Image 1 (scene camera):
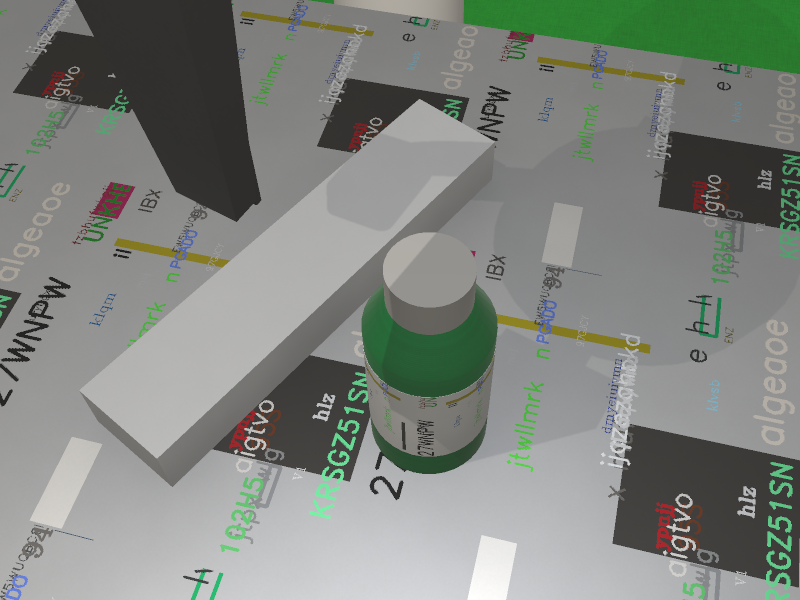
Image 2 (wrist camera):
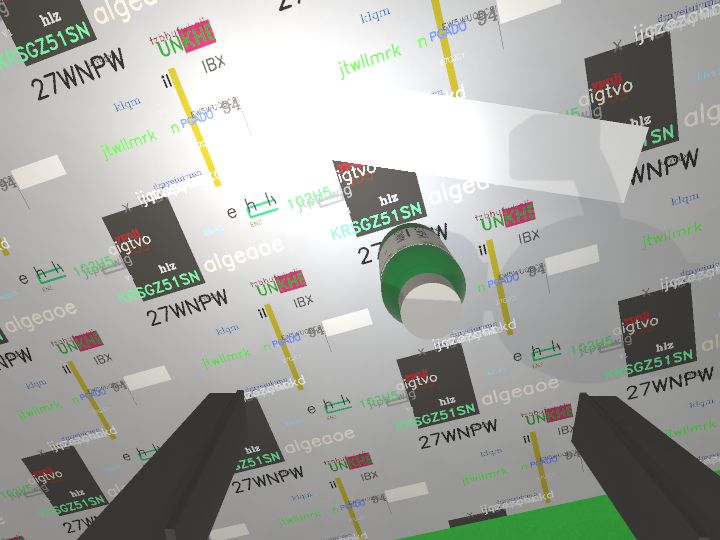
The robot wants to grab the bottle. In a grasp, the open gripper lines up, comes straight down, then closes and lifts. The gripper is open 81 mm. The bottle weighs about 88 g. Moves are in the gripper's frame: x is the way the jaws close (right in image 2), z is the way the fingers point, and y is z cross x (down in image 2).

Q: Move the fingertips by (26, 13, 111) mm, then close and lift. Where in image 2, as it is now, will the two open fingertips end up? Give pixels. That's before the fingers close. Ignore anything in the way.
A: (360, 299) and (520, 299)

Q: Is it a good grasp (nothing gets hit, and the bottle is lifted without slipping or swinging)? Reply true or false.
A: true

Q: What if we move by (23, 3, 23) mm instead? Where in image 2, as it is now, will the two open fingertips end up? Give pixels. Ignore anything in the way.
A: (342, 373) and (613, 375)

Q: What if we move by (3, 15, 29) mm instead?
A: (284, 397) and (535, 399)

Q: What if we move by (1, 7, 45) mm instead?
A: (285, 351) and (514, 352)
